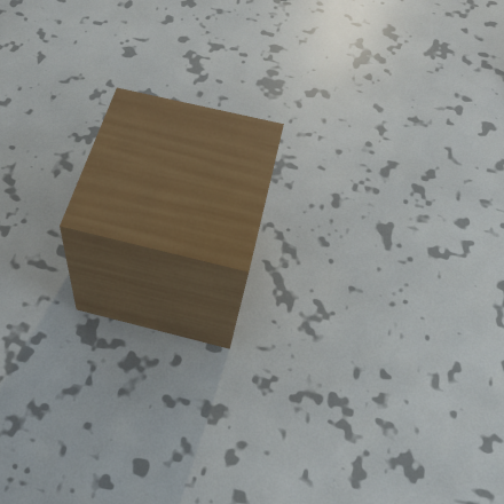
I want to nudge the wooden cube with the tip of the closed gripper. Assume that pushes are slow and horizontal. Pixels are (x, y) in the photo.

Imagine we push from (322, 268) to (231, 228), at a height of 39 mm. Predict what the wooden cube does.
It slides along with almost no turn.
